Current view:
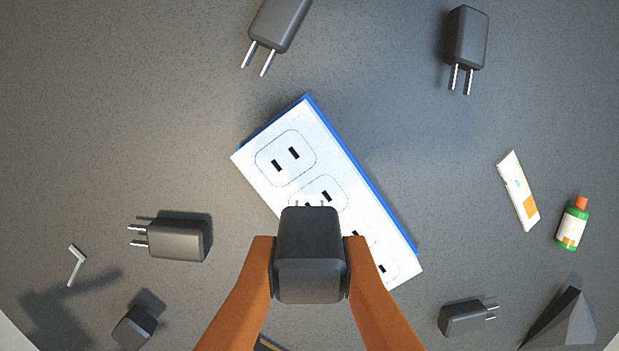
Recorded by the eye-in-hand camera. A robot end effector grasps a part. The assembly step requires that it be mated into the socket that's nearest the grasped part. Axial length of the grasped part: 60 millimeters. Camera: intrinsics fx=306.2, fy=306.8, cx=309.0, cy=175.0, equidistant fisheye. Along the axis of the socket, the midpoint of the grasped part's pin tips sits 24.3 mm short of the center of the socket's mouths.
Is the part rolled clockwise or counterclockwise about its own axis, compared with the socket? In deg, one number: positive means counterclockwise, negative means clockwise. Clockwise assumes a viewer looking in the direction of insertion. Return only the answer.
-37
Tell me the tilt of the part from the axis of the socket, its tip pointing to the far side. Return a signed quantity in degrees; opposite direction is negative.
-5
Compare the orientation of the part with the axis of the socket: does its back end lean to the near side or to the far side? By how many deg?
5 degrees to the far side
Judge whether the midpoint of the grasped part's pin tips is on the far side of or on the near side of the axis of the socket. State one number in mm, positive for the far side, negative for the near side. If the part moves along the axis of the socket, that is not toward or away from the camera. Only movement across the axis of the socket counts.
-8
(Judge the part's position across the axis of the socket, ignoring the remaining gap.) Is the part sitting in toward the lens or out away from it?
in
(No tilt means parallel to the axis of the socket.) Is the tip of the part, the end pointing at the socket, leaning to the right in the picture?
No
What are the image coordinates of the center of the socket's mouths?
(318, 202)
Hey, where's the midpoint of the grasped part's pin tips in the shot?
(309, 205)
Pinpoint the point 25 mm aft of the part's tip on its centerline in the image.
(309, 232)
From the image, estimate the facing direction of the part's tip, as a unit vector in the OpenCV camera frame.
[0.00, -0.38, 0.92]
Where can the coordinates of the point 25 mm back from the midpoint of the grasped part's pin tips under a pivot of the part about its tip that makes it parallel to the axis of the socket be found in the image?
(307, 228)
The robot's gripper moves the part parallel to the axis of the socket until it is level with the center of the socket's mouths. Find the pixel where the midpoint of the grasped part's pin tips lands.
(311, 189)
